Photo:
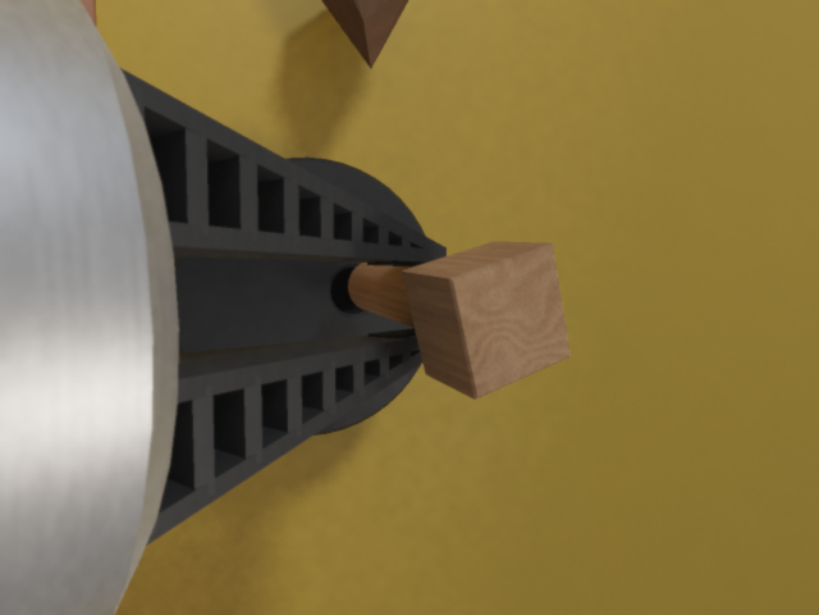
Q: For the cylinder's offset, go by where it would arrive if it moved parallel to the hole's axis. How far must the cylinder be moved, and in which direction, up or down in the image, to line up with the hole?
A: 2.3 mm down
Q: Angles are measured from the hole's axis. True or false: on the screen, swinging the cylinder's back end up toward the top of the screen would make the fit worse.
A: False
